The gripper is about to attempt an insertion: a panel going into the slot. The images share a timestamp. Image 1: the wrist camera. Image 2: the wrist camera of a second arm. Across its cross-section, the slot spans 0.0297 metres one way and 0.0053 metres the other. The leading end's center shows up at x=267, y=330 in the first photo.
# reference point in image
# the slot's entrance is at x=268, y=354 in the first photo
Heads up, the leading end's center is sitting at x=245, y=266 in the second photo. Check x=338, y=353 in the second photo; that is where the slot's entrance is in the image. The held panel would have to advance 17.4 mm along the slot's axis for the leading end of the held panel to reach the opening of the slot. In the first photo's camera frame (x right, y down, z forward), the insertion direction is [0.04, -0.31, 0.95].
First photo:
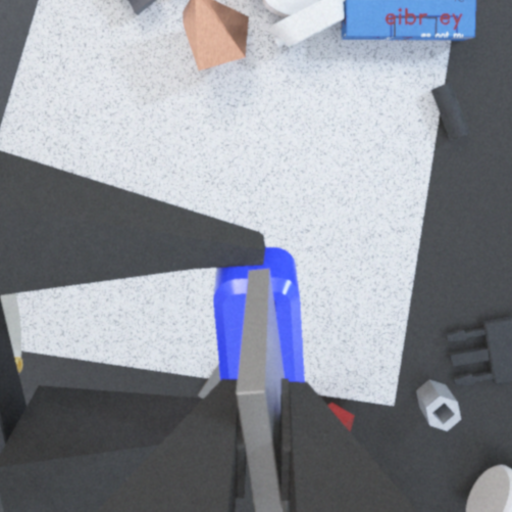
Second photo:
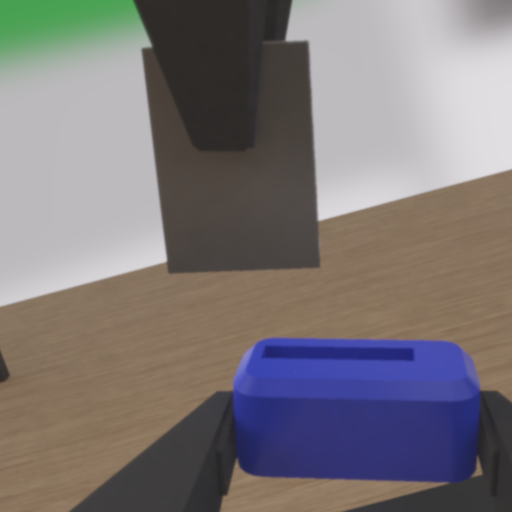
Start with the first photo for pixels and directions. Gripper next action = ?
Swing the panel's back end 2 deg to the right, pivoting on its leading end. Roll it 4 deg clockwise, as seen from its back end. Move the panel 17.6 mm further from the camera. Then push it straight in.

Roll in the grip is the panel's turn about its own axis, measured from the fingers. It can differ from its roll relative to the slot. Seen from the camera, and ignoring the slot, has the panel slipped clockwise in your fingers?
No

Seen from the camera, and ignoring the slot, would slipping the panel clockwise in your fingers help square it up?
Yes
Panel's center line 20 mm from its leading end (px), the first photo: x=265, y=387
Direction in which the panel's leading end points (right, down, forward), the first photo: [0.08, -0.28, 0.96]
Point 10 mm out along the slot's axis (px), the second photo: x=337, y=305
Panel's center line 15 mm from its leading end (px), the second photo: x=239, y=191
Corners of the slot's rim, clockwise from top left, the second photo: x=265, y=345, x=413, y=348, x=415, y=361, x=260, y=358
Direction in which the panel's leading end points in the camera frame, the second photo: [0.04, 0.96, 0.27]
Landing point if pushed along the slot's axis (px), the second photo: x=249, y=350
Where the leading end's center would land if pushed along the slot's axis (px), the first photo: x=266, y=289
